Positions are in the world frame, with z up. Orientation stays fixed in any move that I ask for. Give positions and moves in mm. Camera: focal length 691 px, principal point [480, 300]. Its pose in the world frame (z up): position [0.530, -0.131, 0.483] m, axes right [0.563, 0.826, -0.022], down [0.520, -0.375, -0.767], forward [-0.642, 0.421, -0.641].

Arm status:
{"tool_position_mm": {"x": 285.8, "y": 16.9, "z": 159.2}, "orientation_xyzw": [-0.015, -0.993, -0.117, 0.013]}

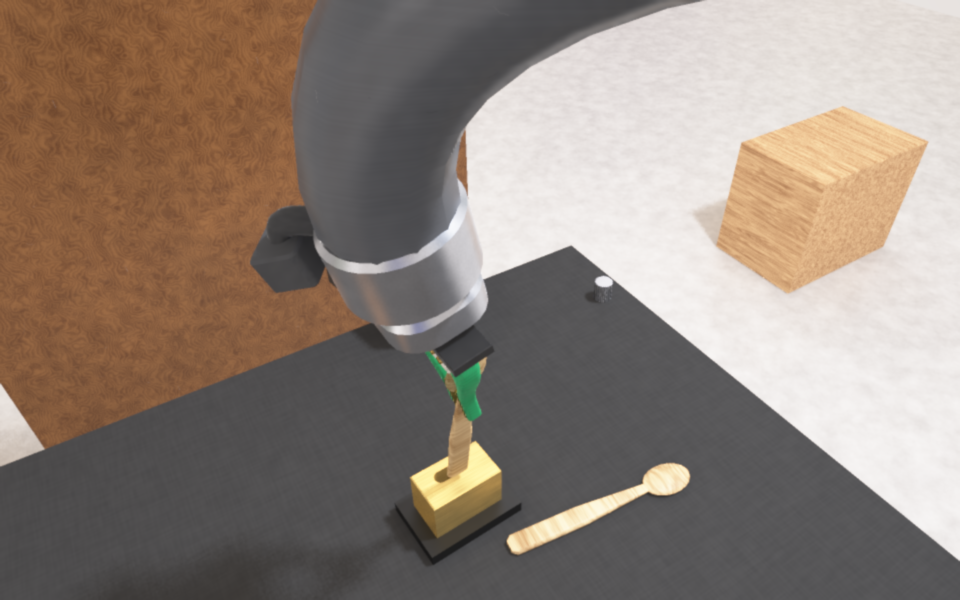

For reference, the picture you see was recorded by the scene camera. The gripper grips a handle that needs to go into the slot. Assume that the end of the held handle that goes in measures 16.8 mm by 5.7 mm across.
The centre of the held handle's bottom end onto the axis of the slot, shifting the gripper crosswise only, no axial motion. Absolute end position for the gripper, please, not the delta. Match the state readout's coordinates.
{"x": 277.3, "y": 12.6, "z": 159.2}
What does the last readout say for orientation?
[-0.015, -0.993, -0.117, 0.013]
